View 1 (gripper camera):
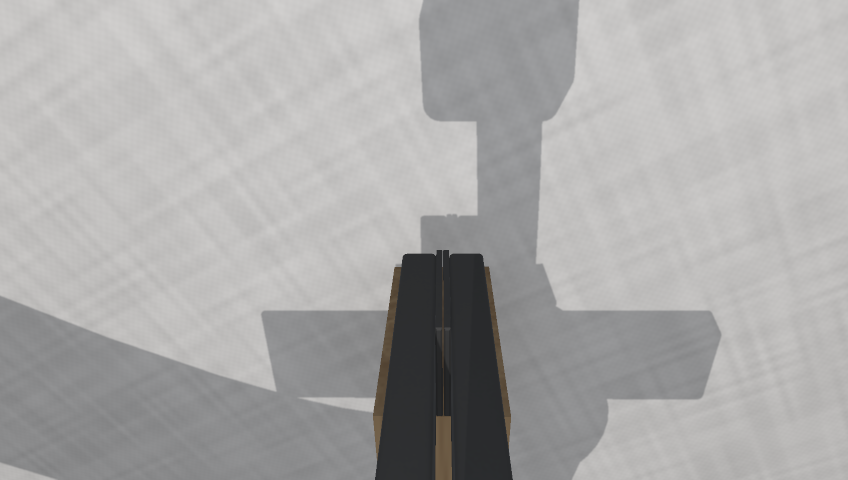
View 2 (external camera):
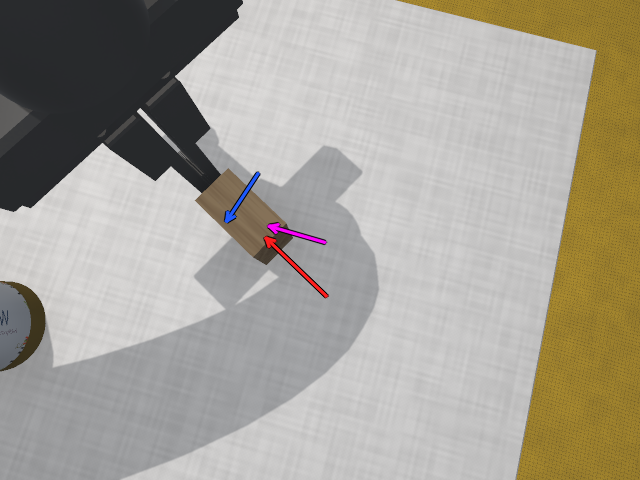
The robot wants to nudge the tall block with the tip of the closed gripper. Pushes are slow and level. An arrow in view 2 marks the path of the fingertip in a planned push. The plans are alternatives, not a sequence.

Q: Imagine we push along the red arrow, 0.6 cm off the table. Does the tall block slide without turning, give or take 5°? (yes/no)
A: yes

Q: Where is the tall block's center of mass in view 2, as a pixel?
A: (249, 221)

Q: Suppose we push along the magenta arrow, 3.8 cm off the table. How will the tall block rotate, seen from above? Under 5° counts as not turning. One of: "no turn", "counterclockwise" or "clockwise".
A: no turn
